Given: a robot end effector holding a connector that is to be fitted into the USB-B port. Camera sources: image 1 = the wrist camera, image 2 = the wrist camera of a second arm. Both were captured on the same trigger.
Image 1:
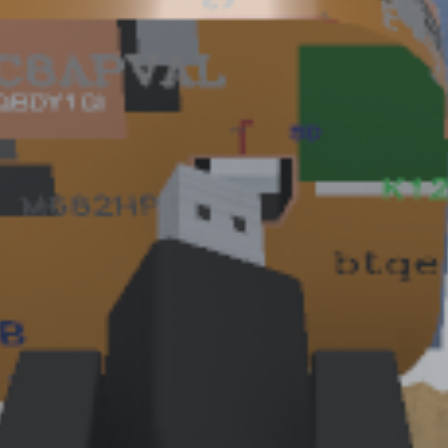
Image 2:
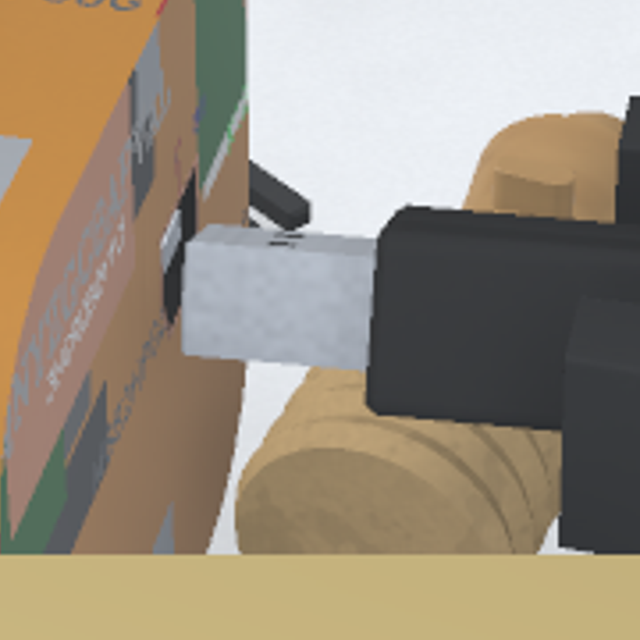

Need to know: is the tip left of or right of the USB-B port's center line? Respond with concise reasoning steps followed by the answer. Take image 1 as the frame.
Tip at (202, 202), USB-B port at (244, 190)
Gap along the axis ≈ 1.7 mm
Pushed straight in, it lands at (203, 189)
Its miss has a component of 41.0 px left
Scale that way ≈ 10.91 px/mm
Offset = 41.0 / 10.91 = 3.8 mm
Answer: left
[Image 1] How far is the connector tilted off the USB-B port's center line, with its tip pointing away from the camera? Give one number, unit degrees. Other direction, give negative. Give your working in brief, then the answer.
Tip at (202, 202)
20 mm back along its center line: (206, 369)
If it were straight, that would be at (189, 369)
The difference has a component of 0.9 px closer to the camera
At about 8.25 px/mm, that's 0.9 / 8.25 = 0.1 mm
Its rear end leans asin(0.1 / 20) = 0° that way
Answer: 0
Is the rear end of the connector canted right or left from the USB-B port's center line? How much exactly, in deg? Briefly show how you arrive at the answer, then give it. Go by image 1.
Tip at (202, 202)
20 mm back along its center line: (206, 369)
If it were straight, that would be at (189, 369)
The difference has a component of 16.9 px right
At about 12.37 px/mm, that's 16.9 / 12.37 = 1.4 mm
Its rear end leans asin(1.4 / 20) = 4° that way, so its tip points left
Answer: 4 deg right
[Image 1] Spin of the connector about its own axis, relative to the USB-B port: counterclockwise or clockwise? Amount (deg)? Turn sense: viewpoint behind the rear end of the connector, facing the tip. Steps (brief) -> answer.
Across its tip, its midline runs from (161, 189) to (241, 215)
Matched to the USB-B port, that would run from (157, 204) to (246, 200)
So it's rolled about 27° clockwise
Answer: 27 deg clockwise
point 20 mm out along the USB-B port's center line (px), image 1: (236, 354)
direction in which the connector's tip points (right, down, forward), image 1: [-0.07, -0.60, 0.80]
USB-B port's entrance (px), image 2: (180, 253)
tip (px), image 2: (191, 289)
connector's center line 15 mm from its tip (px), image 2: (429, 310)
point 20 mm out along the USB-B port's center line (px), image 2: (489, 293)
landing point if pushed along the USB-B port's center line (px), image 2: (165, 286)
